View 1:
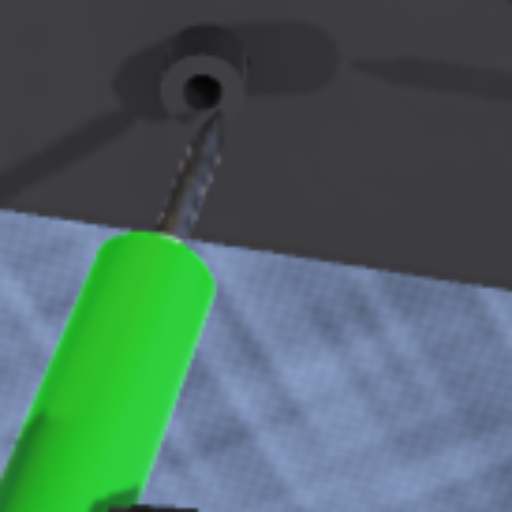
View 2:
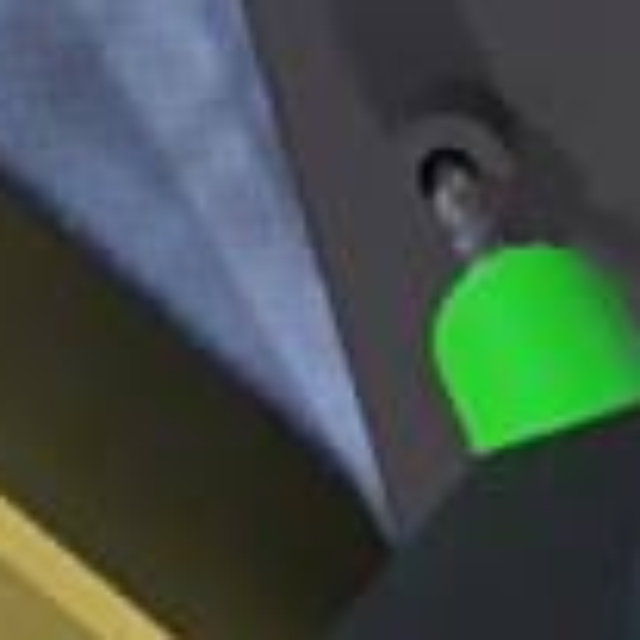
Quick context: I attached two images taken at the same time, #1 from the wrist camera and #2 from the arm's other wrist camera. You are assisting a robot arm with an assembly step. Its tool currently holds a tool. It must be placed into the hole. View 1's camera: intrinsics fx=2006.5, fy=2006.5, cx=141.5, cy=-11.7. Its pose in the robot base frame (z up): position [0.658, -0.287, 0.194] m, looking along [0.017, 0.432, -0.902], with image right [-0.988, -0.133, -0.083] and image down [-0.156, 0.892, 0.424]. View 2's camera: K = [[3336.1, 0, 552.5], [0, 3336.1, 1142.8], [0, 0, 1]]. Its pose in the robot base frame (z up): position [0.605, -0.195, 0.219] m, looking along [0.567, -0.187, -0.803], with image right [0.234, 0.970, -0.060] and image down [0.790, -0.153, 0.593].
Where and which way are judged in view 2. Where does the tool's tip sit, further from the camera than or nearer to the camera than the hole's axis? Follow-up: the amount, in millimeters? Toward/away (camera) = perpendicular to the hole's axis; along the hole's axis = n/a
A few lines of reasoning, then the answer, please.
View 2: tip at [443, 160], hole at [448, 177]
View 1: tip at [220, 111], hole at [202, 92]
Let g be the gap along the axis, d the offset away from view 2's camera, and s the offset to the right in view 2
s ≈ -0.4 mm
In view 2 it looks -0.6 mm out along the axis: 0.36 g + 0.93 d = -0.6
In view 1 it looks 1.1 mm out along the axis: 0.47 g - 0.44 d + 0.76 s = 1.1
Solving: g = 1.7 mm, d = -1.3 mm
Answer: nearer, 1.3 mm
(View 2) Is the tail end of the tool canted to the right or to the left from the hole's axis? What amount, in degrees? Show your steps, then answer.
Tip at [443, 160]
20 mm back along its center line: [553, 384]
If it were straight, that would be at [400, 339]
The difference has a component of 160.0 px to the right
At about 24.92 px/mm, that's 160.0 / 24.92 = 6.4 mm
Its tail end leans asin(6.4 / 20) = 19° that way, so its tip points to the left
Answer: right, 19°
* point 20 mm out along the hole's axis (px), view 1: [184, 248]
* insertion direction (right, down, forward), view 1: [0.08, -0.42, 0.90]
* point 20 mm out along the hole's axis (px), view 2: [406, 355]
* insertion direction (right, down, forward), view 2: [0.06, -0.59, 0.80]
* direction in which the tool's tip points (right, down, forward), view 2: [-0.25, -0.66, 0.71]
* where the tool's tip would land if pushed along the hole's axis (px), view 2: [446, 146]
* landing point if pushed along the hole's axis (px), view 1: [221, 99]
